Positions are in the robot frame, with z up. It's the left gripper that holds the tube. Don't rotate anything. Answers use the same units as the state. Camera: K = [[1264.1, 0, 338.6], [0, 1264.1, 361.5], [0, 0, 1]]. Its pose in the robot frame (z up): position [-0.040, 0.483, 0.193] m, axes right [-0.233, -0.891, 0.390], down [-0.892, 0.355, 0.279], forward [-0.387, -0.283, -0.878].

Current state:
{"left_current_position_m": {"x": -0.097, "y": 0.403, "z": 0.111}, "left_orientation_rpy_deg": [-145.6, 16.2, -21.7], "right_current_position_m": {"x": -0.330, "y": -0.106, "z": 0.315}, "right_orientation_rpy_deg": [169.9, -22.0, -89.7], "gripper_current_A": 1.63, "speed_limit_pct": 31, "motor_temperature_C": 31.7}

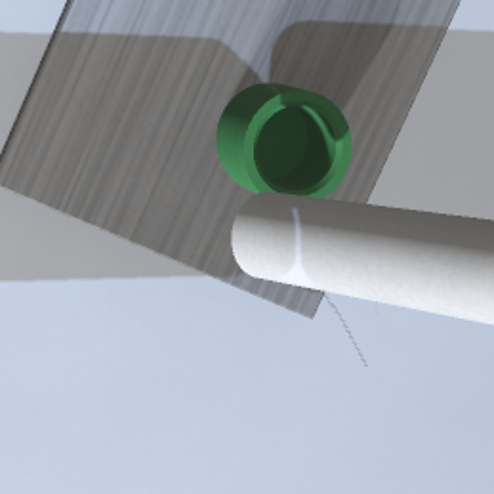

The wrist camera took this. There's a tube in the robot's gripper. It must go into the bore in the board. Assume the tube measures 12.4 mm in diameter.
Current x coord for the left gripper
-0.097
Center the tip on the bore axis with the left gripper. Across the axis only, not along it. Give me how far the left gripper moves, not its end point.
{"x": 0.008, "y": -0.011, "z": 0.000}
